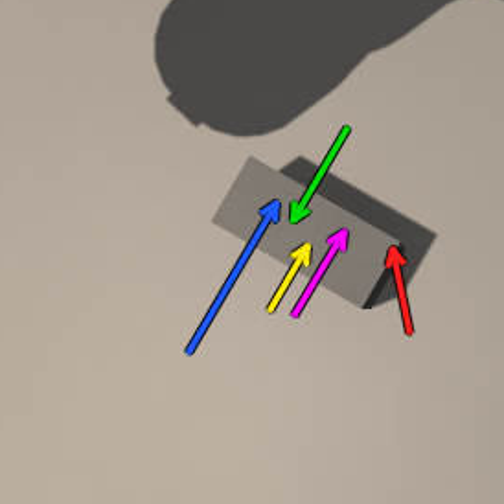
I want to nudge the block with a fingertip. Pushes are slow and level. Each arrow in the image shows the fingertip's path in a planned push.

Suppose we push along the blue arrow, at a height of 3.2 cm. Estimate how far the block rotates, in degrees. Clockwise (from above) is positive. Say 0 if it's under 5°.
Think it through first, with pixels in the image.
The push goes from [189, 351] to [276, 203].
In the image, it goes mostly up.
The center of mass is at [314, 236]. Projected to the push's height, it's at [308, 233].
The push's line passes left of the center of mass.
Pushing up, left of the center of mass, turns it clockwise.
Answer: 41
